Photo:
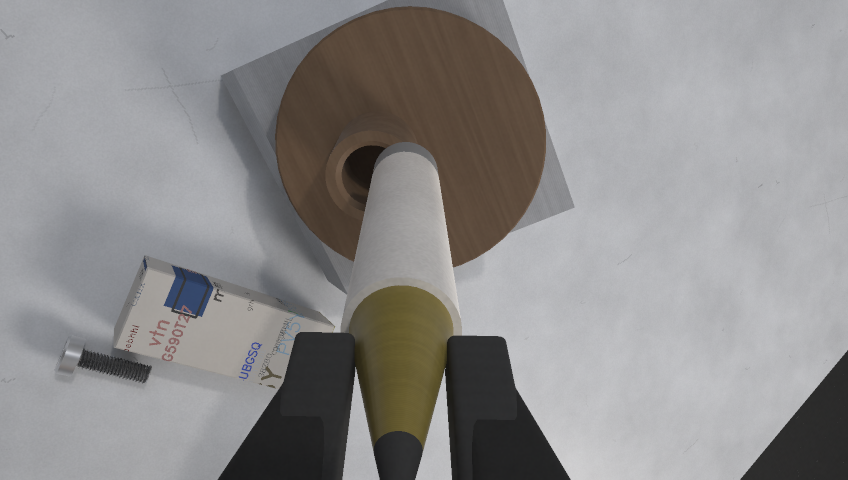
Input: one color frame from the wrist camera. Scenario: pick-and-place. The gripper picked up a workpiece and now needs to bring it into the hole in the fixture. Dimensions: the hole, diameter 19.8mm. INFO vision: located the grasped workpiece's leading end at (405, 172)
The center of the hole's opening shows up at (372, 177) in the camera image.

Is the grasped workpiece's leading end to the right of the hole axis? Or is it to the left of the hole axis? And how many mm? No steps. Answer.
Right, 9.8 mm
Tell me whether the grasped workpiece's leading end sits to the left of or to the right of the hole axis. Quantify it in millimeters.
Right, 9.8 mm
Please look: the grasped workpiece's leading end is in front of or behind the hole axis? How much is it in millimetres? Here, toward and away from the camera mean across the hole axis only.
In front, 5.9 mm
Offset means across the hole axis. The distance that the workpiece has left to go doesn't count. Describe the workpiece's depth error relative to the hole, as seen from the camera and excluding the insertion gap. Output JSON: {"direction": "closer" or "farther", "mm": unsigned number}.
{"direction": "closer", "mm": 5.9}
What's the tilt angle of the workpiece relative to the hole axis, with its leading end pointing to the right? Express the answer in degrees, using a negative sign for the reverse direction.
0
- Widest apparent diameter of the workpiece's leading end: 57 px
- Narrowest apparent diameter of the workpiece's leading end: 55 px
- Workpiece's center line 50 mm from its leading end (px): (404, 232)
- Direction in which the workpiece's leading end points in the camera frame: [-0.02, -0.36, 0.93]
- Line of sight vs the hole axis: 16°
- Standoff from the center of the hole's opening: 11.3 mm
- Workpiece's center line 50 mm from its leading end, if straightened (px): (404, 232)
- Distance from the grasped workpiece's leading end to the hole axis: 11.4 mm
